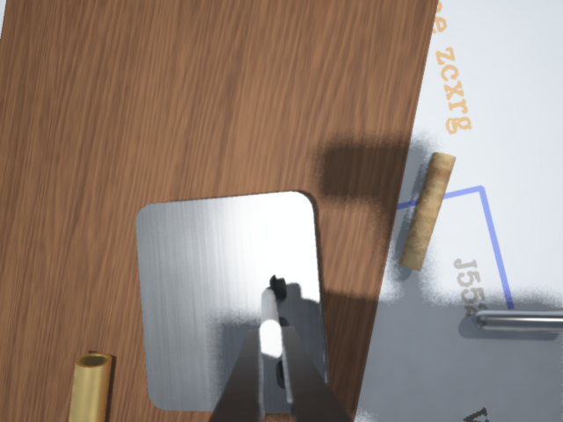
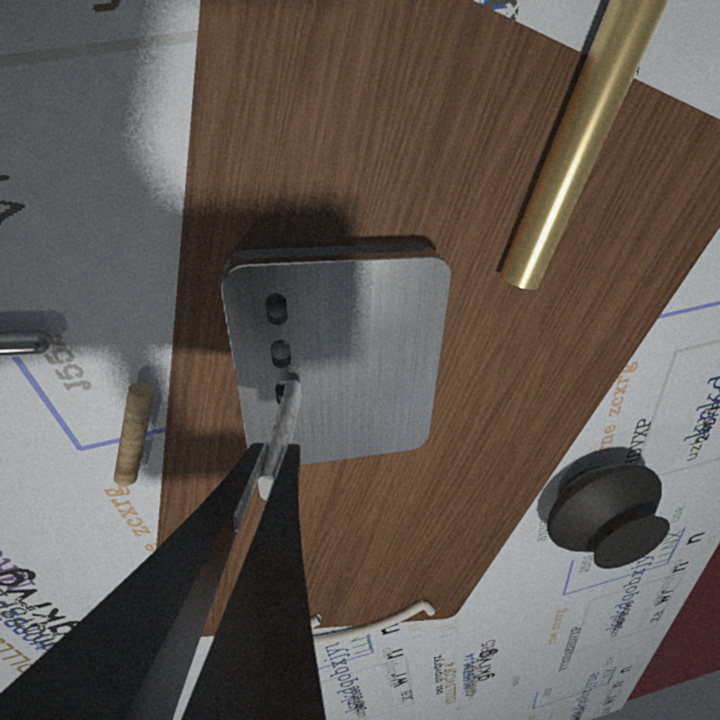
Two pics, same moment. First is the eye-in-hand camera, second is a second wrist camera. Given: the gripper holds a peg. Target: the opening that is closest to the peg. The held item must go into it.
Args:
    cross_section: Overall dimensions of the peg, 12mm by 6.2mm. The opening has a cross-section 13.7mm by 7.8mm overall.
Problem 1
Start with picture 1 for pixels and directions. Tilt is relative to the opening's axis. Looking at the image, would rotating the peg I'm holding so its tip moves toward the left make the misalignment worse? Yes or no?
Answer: Yes

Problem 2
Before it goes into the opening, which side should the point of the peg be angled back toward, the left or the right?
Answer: It should be angled back toward the right.

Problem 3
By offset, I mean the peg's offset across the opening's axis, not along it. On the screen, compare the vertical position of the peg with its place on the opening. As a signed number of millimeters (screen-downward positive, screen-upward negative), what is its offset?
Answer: +5.2 mm

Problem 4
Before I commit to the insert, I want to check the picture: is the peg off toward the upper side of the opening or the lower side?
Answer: It's off toward the lower side in the picture.

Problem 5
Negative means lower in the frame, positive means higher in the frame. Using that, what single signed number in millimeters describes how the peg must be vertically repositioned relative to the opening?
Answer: +5.2 mm

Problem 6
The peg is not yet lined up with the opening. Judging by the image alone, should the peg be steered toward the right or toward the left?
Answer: Toward the right

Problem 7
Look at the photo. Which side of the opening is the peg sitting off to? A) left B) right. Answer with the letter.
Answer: A

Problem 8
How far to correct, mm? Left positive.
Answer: -3.3 mm

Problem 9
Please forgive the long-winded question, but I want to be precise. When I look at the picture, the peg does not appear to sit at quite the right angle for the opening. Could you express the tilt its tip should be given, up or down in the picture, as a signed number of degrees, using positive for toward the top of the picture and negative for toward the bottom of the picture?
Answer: +2°

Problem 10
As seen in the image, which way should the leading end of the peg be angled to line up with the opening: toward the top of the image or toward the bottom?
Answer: top
